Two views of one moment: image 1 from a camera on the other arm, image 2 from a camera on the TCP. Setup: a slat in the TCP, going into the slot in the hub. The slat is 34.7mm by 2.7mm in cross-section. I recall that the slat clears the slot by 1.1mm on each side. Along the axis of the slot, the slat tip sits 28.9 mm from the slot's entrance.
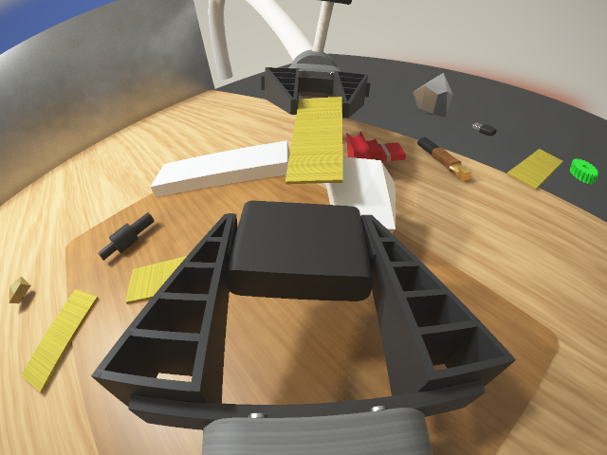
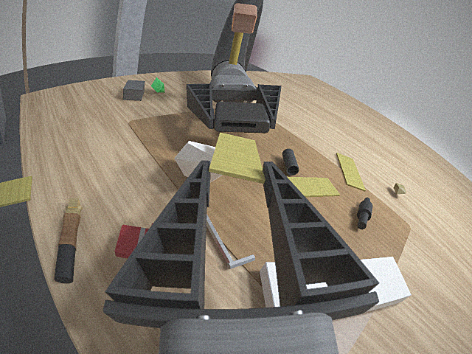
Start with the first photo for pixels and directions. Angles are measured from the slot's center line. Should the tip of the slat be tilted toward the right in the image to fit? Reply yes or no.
yes
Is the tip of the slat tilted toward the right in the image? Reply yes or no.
no
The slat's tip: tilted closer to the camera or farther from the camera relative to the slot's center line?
Farther
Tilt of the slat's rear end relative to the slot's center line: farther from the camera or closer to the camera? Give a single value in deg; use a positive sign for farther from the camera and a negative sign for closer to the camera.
-15
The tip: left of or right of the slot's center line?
Right
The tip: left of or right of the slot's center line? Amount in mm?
Right, 3 mm
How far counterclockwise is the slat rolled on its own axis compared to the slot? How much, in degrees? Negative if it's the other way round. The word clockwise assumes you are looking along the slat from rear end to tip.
-10
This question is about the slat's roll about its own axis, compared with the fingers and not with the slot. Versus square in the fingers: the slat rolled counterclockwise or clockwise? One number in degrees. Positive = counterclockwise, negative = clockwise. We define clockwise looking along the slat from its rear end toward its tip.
-11
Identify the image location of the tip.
(313, 182)
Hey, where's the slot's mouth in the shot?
(309, 212)
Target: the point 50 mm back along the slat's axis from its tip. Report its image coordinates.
(318, 130)
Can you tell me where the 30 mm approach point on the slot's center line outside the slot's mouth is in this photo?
(309, 181)
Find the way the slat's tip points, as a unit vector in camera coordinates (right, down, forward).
[-0.08, 0.82, -0.56]
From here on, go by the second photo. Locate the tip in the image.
(237, 137)
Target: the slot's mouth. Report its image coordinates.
(238, 124)
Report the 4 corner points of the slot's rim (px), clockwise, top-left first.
(221, 122), (256, 123), (255, 127), (221, 126)
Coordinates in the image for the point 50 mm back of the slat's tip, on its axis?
(237, 153)
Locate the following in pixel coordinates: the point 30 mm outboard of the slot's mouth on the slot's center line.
(239, 138)
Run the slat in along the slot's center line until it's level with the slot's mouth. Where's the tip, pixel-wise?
(236, 124)
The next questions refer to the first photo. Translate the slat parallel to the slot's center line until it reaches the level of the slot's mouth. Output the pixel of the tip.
(314, 211)
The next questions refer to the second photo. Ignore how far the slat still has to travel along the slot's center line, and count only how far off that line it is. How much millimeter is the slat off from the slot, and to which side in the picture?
2 mm to the left
